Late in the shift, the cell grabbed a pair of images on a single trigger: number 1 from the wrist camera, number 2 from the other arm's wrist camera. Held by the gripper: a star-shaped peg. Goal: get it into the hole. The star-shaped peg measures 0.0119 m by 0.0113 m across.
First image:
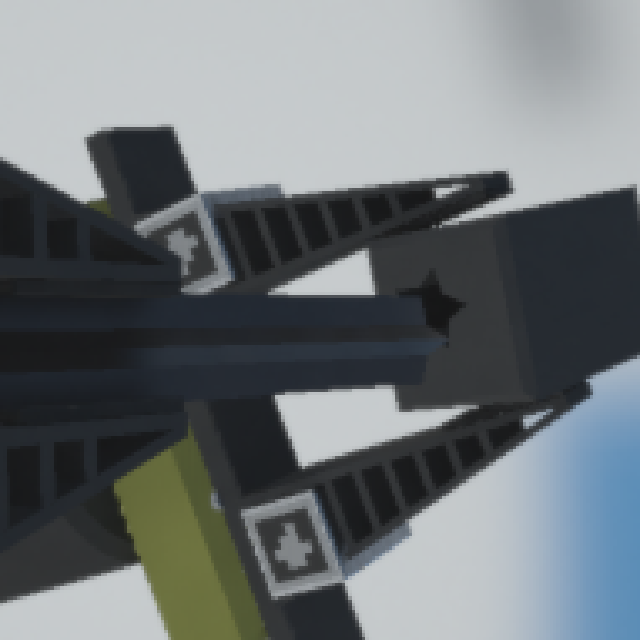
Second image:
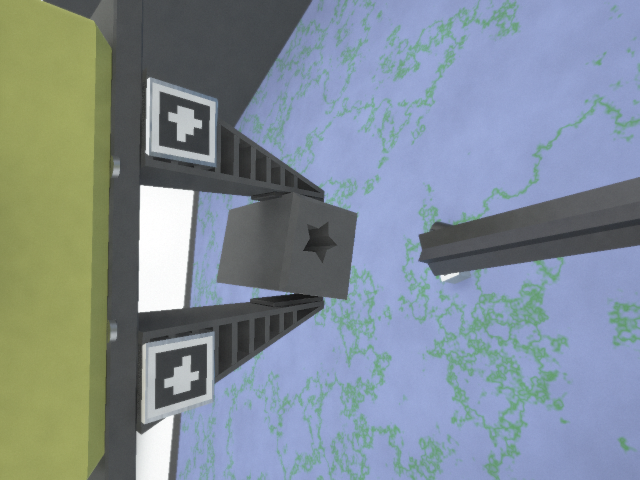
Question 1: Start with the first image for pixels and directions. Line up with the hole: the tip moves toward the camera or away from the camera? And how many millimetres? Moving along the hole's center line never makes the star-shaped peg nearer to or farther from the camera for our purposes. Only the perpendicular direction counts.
Away, 15 mm
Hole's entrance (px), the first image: [429, 309]
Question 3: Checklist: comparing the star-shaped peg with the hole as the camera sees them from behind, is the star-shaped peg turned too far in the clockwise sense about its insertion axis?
Yes
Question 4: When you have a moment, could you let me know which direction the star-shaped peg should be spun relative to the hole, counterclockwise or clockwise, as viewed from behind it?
Counterclockwise
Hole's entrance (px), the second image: [319, 240]
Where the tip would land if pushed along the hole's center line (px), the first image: [515, 306]
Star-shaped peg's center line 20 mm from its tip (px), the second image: [503, 237]
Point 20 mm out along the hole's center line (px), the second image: [365, 237]
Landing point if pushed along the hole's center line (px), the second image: [355, 254]
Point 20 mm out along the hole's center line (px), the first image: [357, 331]
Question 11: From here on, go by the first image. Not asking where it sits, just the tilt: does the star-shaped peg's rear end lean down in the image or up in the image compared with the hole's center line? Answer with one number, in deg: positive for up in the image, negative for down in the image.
+9
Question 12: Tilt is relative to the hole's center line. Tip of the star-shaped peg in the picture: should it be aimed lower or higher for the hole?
higher
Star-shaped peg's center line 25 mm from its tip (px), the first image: [294, 343]
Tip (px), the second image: [428, 253]
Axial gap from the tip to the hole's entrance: 29 mm
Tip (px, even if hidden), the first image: [411, 340]
